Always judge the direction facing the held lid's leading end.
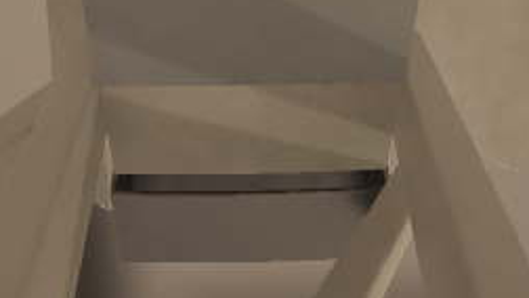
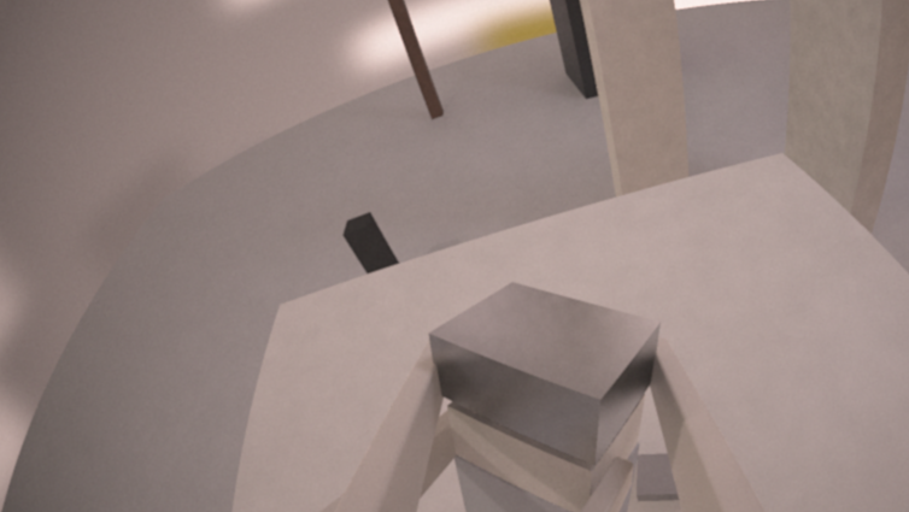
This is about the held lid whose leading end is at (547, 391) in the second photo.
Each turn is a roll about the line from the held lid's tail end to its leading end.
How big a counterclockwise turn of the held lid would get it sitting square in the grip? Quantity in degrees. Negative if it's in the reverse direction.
-32
